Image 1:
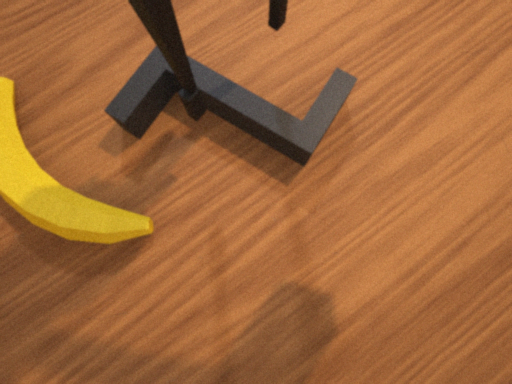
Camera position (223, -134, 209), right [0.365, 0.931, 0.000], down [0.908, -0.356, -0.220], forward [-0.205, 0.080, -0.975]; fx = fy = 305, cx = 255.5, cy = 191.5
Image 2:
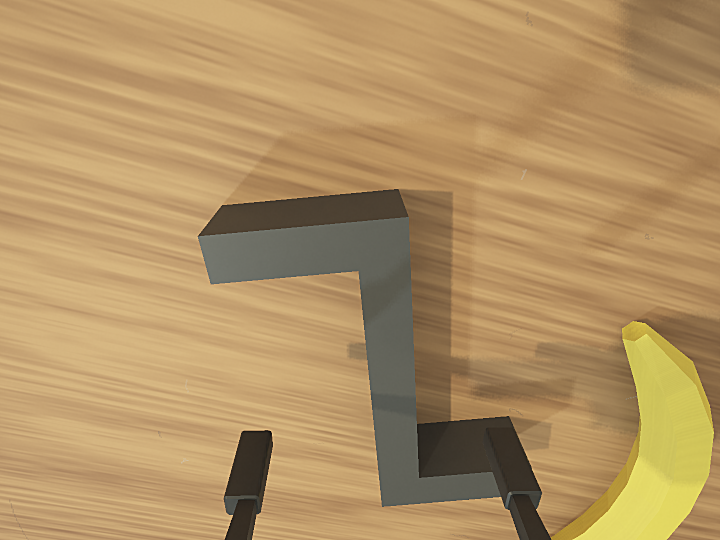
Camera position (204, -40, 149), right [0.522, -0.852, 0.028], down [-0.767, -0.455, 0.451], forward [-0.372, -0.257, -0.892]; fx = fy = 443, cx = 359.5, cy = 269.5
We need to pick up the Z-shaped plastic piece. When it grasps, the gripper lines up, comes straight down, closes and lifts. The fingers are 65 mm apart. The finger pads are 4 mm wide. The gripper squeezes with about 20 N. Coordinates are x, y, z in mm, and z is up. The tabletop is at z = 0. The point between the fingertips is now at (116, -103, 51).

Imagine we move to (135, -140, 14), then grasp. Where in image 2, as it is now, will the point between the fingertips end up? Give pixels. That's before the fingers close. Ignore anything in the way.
(477, 363)

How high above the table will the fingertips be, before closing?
14 mm

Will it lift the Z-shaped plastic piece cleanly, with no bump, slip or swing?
No.

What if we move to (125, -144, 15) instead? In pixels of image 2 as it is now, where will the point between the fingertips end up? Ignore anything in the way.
(470, 388)

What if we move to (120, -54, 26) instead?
(252, 313)
